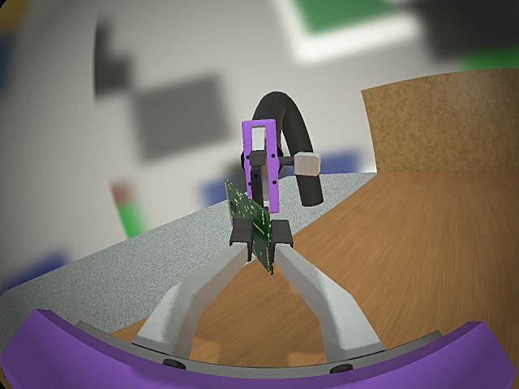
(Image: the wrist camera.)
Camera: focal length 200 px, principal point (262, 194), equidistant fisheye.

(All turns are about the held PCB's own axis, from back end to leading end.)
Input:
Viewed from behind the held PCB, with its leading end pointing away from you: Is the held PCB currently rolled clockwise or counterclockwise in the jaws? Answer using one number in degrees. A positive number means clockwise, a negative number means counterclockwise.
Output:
-6.5
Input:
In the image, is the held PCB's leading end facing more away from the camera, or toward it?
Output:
Away
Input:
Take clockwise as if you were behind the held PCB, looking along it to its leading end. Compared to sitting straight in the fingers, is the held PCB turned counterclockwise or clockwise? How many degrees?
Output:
6.5 degrees counterclockwise
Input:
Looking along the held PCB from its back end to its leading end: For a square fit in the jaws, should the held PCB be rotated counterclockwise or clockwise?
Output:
Clockwise
